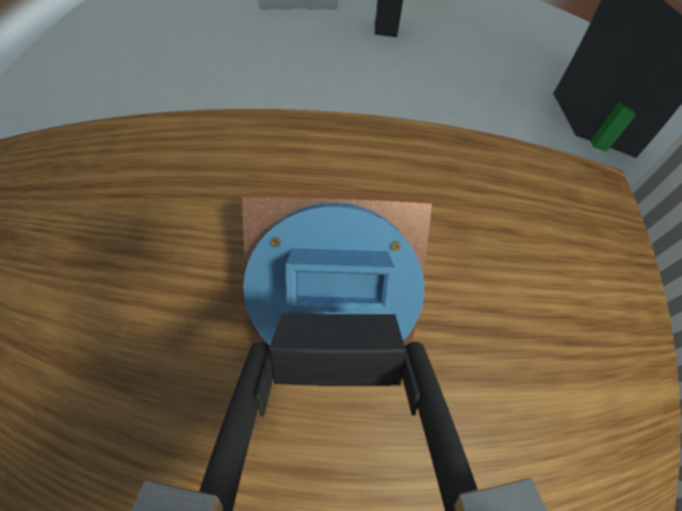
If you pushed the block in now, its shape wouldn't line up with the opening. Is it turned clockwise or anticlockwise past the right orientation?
It's turned anticlockwise past it.
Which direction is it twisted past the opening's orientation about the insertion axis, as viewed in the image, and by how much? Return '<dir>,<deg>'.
counterclockwise,2.2
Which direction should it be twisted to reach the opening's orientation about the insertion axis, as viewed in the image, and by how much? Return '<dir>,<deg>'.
clockwise,2.2
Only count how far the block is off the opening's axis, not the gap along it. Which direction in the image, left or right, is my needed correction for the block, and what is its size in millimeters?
Right, 0.9 mm
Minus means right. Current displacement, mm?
0.9 mm
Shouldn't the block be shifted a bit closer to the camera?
No
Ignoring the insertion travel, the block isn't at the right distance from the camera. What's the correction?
Move it farther from the camera.
